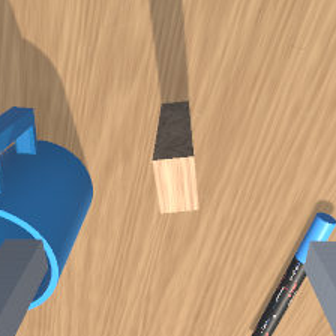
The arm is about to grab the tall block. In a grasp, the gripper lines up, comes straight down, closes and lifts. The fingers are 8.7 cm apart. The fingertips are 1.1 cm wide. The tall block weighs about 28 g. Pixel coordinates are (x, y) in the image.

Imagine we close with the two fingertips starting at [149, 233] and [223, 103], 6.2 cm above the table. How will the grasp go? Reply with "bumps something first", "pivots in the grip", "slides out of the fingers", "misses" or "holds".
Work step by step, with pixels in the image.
Way in: clear.
The fingers overlap it by 3.6 cm from their tips.
They meet a corner or a slope.
That's too steep for friction to hold.
Answer: slides out of the fingers
